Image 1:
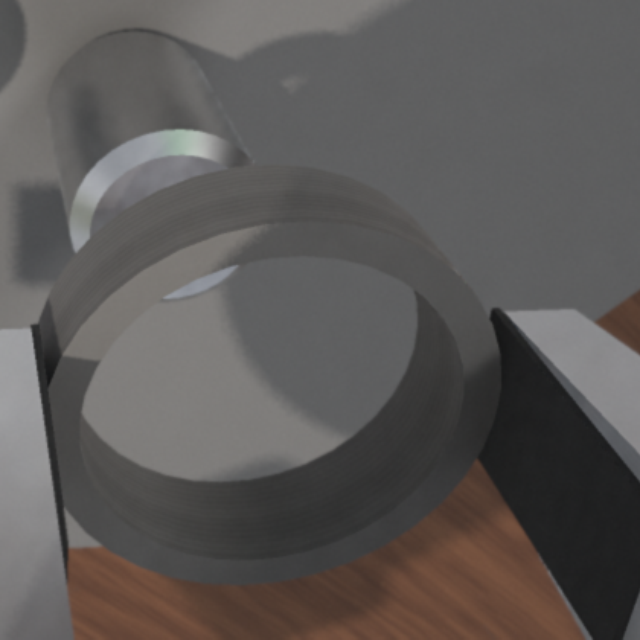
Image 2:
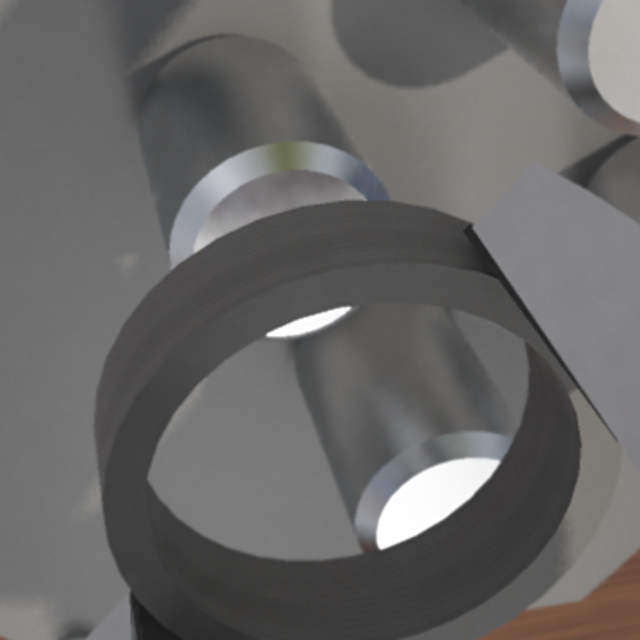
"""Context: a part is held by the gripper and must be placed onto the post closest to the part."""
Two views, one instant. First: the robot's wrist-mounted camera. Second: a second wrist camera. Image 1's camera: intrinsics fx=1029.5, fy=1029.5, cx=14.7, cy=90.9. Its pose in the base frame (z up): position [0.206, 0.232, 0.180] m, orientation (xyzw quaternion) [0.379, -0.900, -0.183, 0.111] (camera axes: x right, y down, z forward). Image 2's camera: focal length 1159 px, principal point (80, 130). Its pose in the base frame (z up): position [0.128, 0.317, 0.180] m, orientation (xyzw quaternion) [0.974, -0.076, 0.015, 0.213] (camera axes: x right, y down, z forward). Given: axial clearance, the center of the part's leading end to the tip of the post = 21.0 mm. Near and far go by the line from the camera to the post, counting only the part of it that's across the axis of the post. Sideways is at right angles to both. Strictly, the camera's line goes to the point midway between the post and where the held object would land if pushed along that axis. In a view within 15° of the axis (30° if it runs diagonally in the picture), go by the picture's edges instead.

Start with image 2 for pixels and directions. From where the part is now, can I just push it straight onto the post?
Yes. It's lined up and straight, so push it straight on.
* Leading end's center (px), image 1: (243, 348)
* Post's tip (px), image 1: (173, 229)
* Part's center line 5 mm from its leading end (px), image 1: (258, 385)
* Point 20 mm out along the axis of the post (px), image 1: (216, 344)
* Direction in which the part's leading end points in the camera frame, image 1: [-0.06, -0.41, 0.91]
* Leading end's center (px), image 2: (331, 409)
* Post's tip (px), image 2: (287, 255)
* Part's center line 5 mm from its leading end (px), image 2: (348, 450)
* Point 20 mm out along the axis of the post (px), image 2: (342, 381)
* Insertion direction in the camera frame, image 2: [-0.06, -0.41, 0.91]
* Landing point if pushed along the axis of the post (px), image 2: (275, 272)
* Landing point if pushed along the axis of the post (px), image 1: (193, 226)
